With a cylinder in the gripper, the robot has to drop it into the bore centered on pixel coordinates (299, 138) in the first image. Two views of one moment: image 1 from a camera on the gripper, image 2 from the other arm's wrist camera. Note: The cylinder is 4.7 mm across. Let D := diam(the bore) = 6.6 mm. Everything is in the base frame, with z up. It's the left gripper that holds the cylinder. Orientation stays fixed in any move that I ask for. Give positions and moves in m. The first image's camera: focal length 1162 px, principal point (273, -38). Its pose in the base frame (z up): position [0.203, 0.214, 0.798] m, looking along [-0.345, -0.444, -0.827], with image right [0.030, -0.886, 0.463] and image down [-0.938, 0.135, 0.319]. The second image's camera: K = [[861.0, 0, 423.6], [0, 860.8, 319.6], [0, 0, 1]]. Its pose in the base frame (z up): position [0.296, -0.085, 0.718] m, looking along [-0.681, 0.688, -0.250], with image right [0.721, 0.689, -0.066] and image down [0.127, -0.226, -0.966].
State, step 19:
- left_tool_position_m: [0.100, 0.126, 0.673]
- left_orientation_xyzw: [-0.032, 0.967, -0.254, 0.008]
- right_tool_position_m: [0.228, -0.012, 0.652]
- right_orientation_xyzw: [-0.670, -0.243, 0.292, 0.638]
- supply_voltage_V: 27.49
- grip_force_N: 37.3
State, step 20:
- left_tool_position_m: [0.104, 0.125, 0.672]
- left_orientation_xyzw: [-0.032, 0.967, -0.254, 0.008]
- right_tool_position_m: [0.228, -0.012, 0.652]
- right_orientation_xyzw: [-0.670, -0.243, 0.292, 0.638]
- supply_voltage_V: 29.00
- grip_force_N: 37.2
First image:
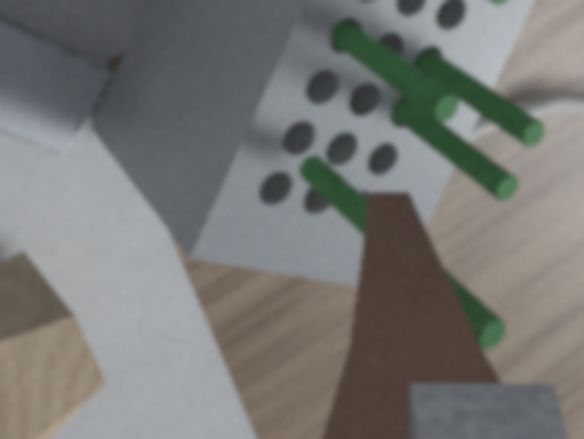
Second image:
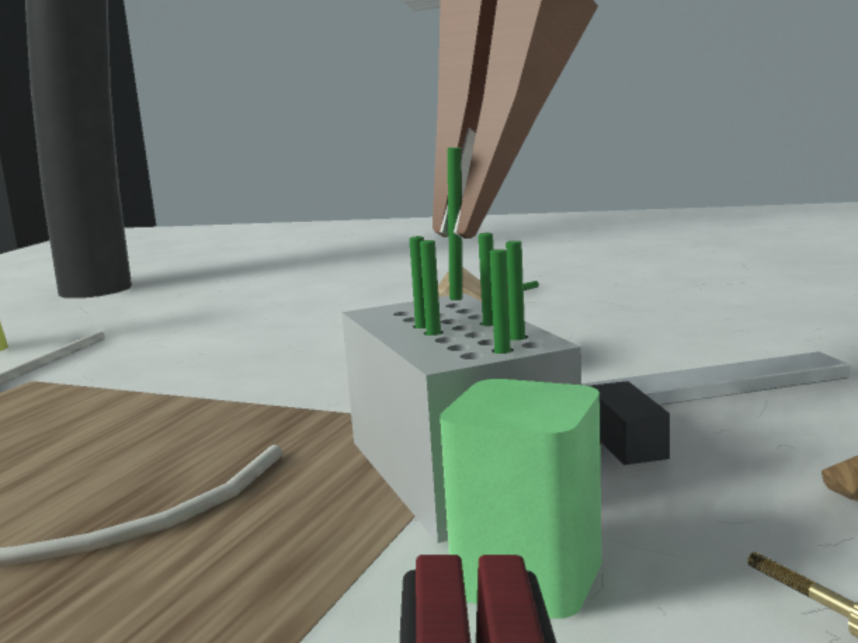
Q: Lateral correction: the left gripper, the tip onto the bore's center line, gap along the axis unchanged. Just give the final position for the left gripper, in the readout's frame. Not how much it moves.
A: [0.108, 0.125, 0.672]
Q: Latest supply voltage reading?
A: 29.00 V
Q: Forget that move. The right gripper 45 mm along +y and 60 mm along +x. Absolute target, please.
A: [0.288, 0.033, 0.652]
